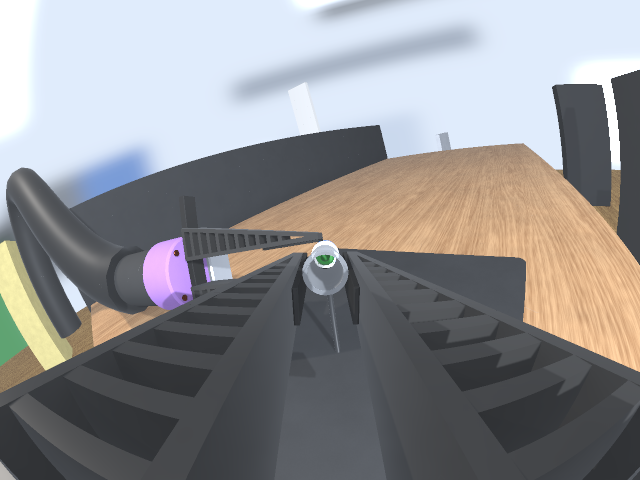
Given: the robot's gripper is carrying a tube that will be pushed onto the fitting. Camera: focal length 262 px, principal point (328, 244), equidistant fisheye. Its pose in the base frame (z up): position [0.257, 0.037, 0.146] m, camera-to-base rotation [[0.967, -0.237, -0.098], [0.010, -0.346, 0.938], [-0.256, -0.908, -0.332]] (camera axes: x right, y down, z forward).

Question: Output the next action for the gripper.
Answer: It's lined up and straight, so guide it straight on.

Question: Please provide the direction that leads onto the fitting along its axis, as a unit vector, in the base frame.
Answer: [-0.10, 0.95, -0.30]

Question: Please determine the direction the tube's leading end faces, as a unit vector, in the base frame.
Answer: [-0.10, 0.95, -0.30]

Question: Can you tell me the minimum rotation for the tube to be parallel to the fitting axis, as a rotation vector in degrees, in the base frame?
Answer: [0, 0, 0]

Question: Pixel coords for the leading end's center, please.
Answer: (325, 258)

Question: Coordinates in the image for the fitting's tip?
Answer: (325, 256)

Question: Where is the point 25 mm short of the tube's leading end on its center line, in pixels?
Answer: (325, 263)

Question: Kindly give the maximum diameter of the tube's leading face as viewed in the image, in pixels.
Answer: 27

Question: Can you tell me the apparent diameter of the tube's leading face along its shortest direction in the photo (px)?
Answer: 27

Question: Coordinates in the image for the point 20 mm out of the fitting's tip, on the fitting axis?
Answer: (325, 259)

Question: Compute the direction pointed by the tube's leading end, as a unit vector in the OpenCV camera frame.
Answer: [-0.01, -0.03, 1.00]

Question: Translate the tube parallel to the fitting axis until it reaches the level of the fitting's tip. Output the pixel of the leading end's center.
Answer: (325, 256)

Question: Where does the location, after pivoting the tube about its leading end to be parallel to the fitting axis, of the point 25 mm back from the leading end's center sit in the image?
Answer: (325, 263)
